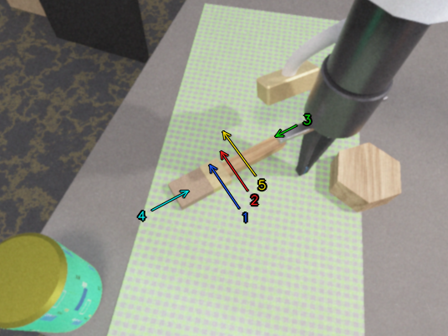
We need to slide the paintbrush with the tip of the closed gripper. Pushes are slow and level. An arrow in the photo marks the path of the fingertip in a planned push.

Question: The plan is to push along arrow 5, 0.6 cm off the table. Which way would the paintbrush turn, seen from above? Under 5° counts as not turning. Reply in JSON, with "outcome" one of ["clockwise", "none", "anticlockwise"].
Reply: {"outcome": "anticlockwise"}
